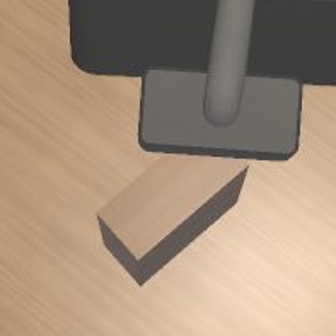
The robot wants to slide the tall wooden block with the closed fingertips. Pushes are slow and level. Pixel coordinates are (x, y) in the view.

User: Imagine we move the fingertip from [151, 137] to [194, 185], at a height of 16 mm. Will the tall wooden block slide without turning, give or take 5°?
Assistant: No
